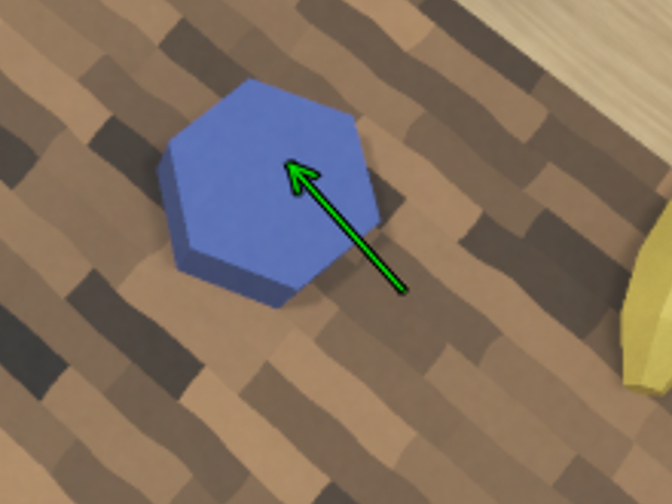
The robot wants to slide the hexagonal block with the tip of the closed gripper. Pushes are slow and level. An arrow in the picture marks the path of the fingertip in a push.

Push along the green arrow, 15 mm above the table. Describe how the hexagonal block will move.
It slides, and turns counterclockwise by about 35° (seen from above).
